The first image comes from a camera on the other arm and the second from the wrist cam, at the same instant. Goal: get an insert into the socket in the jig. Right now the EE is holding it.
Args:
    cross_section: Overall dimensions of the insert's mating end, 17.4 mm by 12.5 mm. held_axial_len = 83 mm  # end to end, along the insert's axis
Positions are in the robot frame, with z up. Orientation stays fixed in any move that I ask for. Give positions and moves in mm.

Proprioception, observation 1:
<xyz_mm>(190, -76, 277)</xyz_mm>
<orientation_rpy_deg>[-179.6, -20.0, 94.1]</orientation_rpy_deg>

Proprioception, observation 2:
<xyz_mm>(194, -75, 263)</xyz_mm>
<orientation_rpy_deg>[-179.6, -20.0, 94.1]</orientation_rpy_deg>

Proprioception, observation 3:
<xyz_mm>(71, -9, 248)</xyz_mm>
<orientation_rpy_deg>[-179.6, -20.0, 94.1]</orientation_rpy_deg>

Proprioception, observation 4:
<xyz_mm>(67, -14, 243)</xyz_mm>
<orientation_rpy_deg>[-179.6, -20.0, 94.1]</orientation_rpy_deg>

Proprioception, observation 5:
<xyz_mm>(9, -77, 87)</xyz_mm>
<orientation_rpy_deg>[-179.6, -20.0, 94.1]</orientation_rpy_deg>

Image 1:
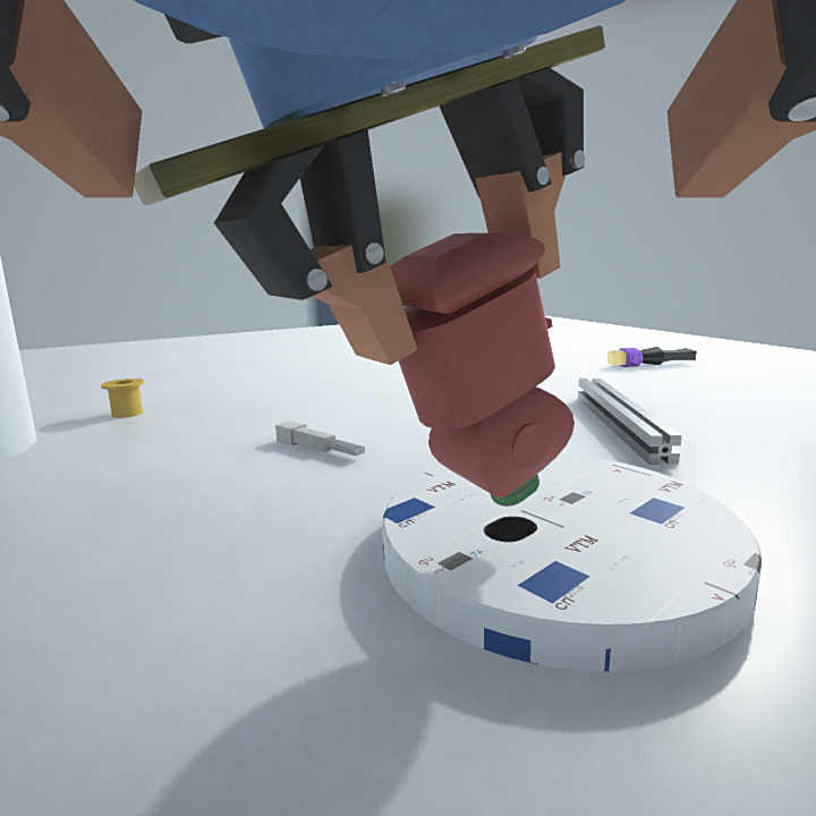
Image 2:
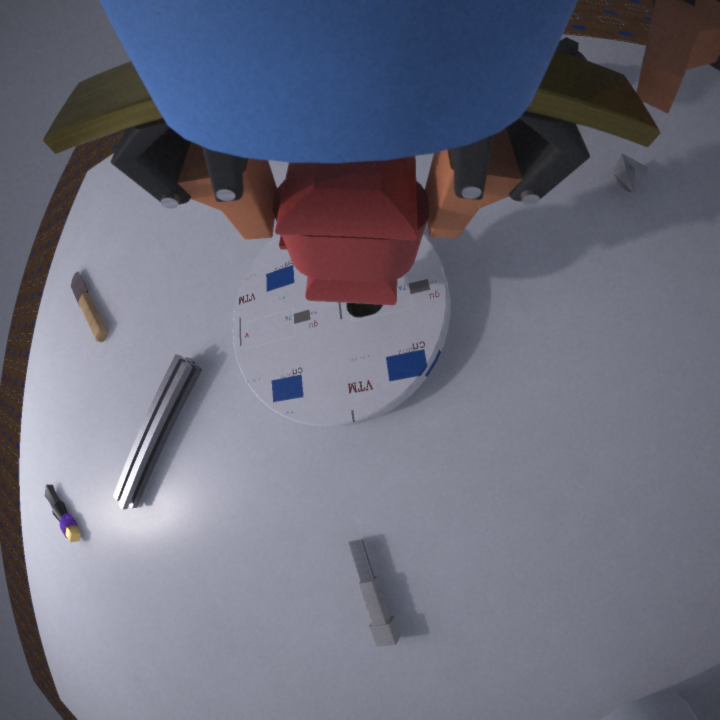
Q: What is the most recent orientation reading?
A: [-179.6, -20.0, 94.1]
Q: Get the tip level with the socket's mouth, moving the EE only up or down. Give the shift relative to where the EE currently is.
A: (0, 0, -14)
